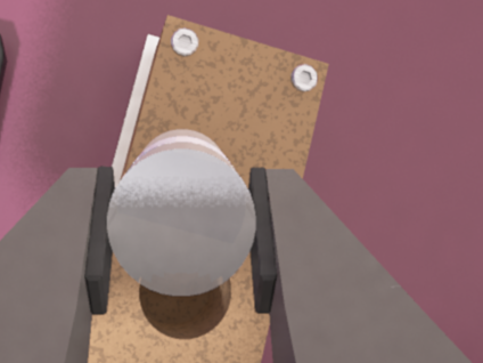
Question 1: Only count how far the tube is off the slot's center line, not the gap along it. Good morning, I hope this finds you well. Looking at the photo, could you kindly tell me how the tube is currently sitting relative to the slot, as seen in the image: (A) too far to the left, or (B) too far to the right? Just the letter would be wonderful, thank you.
A
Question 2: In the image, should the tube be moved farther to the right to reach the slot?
Yes
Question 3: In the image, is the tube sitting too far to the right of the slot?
No
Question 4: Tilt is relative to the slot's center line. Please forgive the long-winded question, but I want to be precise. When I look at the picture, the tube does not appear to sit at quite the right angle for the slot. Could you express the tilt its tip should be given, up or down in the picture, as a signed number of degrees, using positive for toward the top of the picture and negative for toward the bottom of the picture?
-11°
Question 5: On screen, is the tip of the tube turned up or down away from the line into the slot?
up
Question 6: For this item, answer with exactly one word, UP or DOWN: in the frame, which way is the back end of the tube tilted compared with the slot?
DOWN
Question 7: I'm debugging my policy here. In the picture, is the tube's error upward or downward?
Upward
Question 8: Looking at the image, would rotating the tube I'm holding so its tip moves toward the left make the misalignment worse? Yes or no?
No
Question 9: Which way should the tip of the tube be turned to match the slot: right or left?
Left
